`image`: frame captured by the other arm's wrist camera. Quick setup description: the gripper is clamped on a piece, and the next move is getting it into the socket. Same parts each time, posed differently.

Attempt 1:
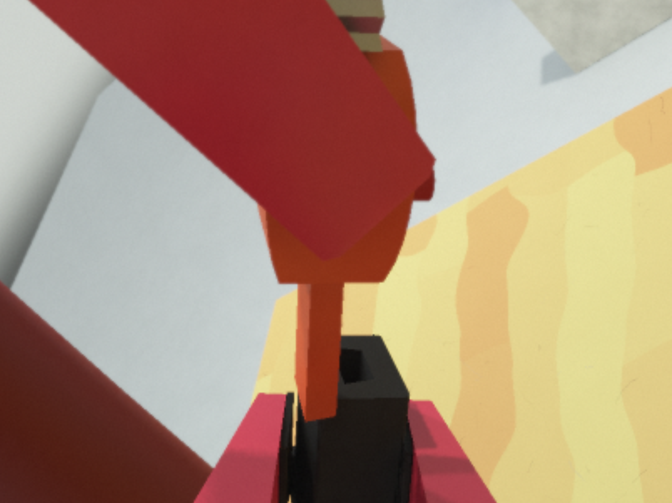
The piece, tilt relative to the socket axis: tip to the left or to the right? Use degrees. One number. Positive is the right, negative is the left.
1

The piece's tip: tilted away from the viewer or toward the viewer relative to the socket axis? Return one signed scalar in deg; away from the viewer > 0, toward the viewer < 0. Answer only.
0
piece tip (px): (315, 400)
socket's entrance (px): (352, 364)

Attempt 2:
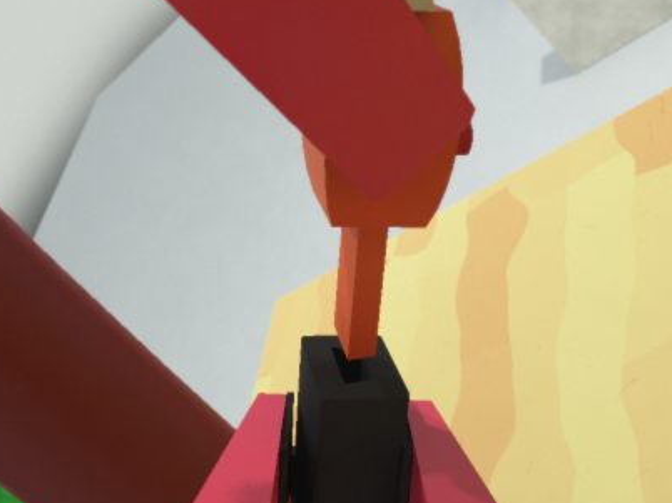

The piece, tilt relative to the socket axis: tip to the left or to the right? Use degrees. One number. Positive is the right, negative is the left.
0

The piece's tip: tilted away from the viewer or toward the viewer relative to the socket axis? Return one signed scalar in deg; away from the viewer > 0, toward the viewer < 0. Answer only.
0
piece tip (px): (354, 343)
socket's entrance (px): (352, 364)
